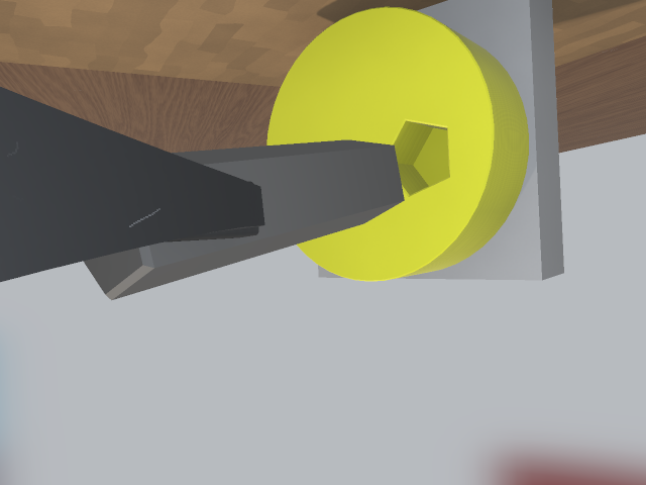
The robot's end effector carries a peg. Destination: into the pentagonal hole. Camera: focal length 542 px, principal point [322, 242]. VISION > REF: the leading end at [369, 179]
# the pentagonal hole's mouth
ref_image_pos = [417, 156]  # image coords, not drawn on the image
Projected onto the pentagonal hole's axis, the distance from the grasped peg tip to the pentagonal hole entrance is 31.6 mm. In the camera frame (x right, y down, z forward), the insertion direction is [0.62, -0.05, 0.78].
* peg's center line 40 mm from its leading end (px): [283, 195]

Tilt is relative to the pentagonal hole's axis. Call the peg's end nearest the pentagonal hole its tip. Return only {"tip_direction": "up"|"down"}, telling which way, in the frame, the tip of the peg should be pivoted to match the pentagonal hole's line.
{"tip_direction": "down"}

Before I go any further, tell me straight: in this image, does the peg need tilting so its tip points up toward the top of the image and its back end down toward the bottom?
No
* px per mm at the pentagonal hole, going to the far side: 2.5

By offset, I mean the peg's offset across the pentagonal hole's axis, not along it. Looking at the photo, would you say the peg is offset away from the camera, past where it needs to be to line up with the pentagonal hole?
No

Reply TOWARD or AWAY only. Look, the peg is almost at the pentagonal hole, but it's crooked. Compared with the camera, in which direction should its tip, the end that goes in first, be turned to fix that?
TOWARD

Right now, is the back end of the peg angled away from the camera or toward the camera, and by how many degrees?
Toward the camera, 3 degrees

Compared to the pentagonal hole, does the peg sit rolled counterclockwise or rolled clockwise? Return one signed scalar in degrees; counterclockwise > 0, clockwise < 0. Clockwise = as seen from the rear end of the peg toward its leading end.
4

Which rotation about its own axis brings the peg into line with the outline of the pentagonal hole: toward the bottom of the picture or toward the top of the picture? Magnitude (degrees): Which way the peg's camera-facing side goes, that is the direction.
down, 4°
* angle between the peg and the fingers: 8°
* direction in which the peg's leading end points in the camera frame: [0.60, -0.19, 0.78]
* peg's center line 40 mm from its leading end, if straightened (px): [279, 172]
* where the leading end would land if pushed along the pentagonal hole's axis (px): [419, 183]
